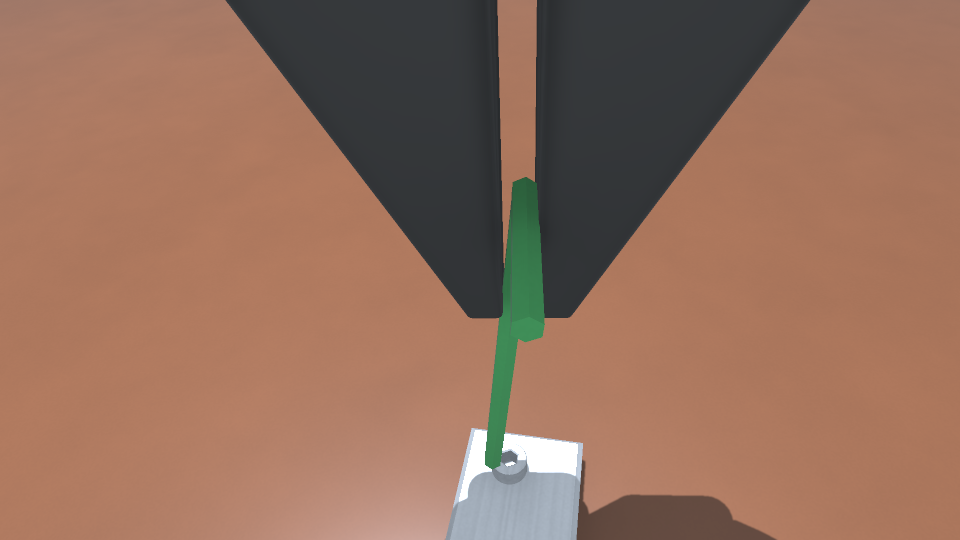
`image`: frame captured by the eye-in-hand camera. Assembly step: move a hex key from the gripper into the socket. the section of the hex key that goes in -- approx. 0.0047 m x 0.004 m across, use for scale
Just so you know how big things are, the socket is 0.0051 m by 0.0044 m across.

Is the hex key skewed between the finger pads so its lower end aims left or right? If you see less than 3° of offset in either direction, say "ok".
Left
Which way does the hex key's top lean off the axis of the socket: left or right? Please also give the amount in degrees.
Right, 6°
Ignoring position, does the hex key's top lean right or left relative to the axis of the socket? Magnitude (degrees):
Right, 6°
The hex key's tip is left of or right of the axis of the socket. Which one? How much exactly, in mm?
Left, 5 mm
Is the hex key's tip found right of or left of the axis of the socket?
Left
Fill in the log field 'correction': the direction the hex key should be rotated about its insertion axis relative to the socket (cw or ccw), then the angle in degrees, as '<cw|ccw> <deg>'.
cw 8
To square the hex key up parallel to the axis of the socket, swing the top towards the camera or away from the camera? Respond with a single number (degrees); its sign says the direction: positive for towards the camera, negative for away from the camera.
-1
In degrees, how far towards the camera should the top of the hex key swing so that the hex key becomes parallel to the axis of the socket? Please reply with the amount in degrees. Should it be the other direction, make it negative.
-1
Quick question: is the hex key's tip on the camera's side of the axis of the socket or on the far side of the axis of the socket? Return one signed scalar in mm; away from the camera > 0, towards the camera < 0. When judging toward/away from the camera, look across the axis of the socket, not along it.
-9
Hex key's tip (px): (492, 461)
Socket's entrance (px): (509, 457)
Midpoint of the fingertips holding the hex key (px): (519, 290)
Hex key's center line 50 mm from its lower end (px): (508, 329)
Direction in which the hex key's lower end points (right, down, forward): [-0.05, 0.73, 0.68]
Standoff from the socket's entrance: 14 mm
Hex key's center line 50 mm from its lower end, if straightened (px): (483, 326)
